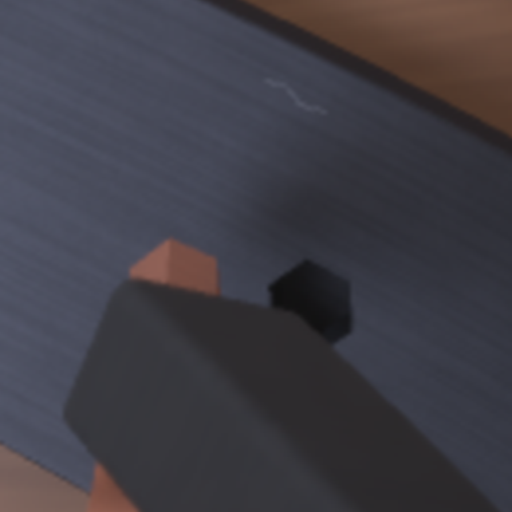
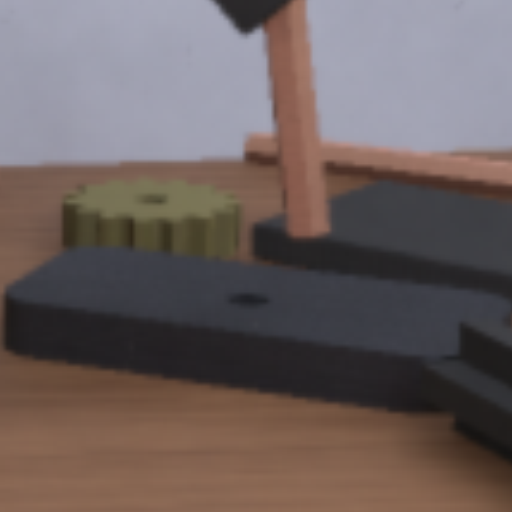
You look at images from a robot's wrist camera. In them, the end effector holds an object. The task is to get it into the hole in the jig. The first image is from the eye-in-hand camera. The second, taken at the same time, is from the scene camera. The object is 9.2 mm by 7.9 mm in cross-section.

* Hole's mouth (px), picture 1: (310, 308)
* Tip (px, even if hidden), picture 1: (176, 287)
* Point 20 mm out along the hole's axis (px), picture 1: (289, 363)
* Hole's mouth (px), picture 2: (248, 299)
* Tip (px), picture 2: (308, 235)
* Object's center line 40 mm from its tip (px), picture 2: (287, 45)
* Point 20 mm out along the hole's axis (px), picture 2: (252, 208)
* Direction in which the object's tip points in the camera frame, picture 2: [0.16, 0.96, 0.22]
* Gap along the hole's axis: 1.57 cm
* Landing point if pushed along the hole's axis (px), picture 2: (304, 307)
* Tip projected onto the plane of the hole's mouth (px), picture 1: (202, 250)
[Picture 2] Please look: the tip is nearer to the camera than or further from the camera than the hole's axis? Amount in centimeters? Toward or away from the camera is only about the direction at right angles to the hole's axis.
Nearer, 0.37 cm
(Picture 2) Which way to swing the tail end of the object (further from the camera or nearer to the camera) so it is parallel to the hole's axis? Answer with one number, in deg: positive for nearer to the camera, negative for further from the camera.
+2.5
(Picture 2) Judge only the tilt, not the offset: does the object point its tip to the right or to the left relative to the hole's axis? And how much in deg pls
Right, 8.5 deg
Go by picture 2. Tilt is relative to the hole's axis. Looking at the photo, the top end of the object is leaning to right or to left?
left
